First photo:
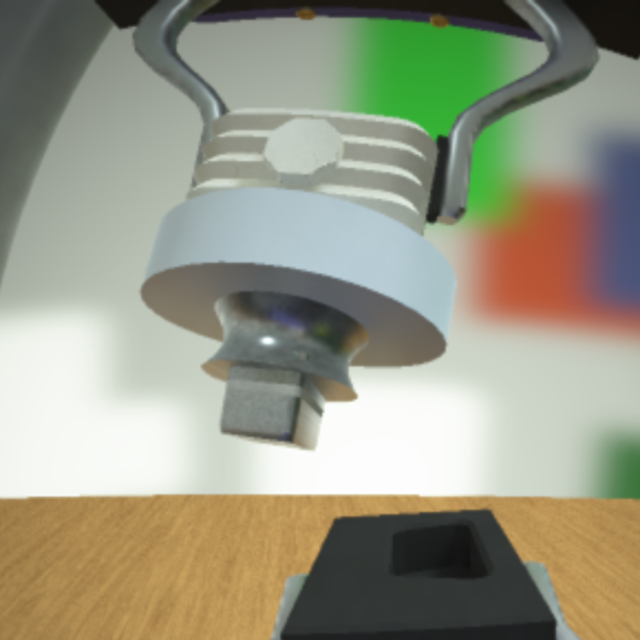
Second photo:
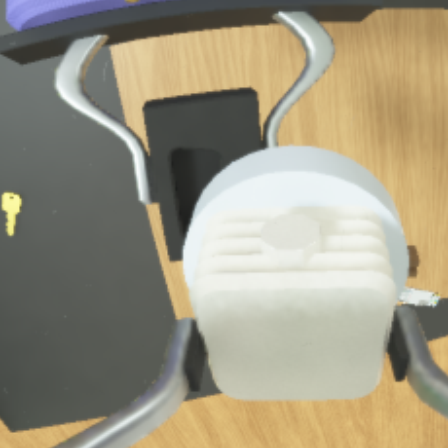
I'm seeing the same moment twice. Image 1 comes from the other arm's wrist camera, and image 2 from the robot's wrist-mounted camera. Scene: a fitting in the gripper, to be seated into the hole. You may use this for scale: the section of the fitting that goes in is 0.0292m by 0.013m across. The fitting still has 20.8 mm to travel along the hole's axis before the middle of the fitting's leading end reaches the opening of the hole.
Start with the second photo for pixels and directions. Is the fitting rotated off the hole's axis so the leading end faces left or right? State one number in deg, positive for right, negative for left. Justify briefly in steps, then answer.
Leading end at [296, 200]
50 mm back along its center line: [295, 334]
If it were straight, that would be at [352, 293]
The difference has a component of 65.8 px left
At about 4.84 px/mm, that's 65.8 / 4.84 = 13.6 mm
Its back end leans asin(13.6 / 50) = 16° that way, so its leading end points right
Answer: 16
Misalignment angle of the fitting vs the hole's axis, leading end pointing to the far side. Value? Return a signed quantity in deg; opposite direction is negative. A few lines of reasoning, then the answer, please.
If it were straight, the fitting would be seen about 25° from end-on
It's seen about 34° from end-on
Its back end leans 34 - 25 = 9° to the far side, so its leading end points to the near side
Answer: -9
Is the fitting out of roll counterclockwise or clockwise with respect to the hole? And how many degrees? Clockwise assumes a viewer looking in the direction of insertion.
counterclockwise, 2°
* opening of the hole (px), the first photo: [434, 545]
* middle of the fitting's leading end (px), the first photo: [270, 442]
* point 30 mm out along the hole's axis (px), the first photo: [425, 376]
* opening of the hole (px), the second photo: [200, 193]
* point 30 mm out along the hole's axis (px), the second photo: [205, 232]
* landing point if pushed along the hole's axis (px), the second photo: [282, 178]
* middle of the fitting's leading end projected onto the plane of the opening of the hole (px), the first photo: [284, 555]
